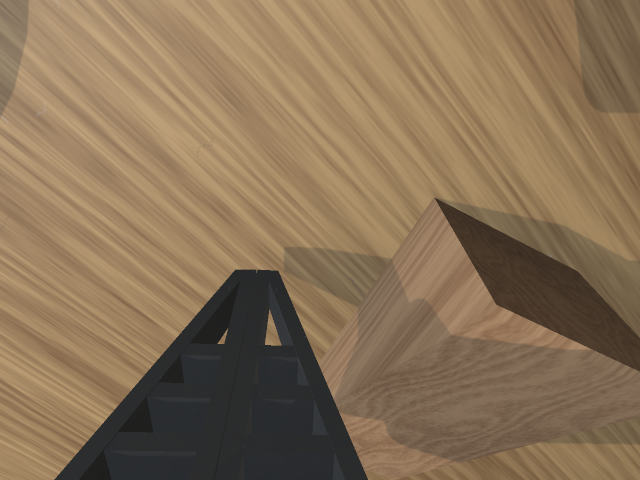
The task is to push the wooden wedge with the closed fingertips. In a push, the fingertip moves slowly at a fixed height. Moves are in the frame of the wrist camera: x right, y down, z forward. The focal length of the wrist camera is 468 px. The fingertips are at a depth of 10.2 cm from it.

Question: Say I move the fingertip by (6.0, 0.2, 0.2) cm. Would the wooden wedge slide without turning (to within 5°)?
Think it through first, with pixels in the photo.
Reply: The push goes from (257, 283) to (528, 289).
In the photo, it goes mostly right.
The center of mass is at (449, 364).
The push's line passes above the center of mass.
Pushing right, above the center of mass, turns it clockwise.
Answer: No
